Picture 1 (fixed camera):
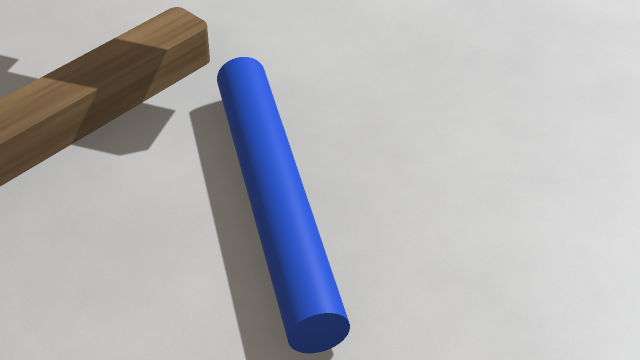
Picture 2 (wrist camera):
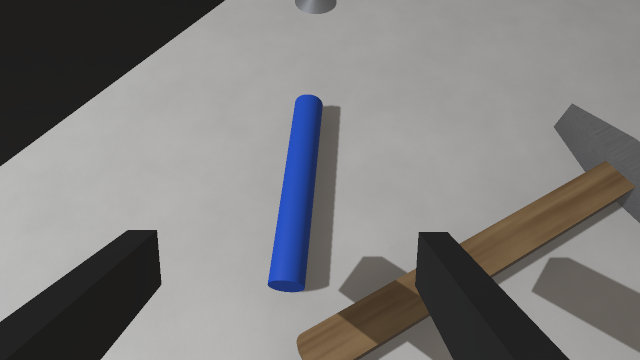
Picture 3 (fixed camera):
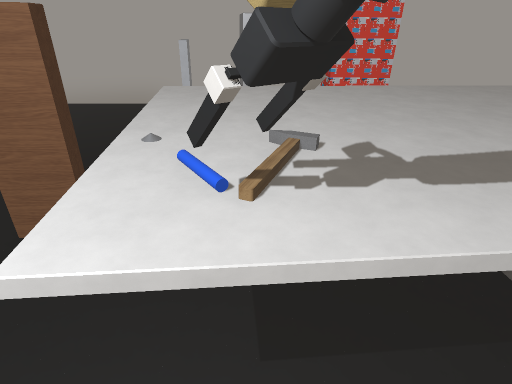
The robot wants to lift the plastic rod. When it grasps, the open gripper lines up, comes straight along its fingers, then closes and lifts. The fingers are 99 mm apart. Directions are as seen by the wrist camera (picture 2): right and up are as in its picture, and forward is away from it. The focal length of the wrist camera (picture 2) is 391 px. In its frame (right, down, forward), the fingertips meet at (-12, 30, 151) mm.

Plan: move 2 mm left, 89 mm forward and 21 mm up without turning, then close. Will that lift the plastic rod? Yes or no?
No
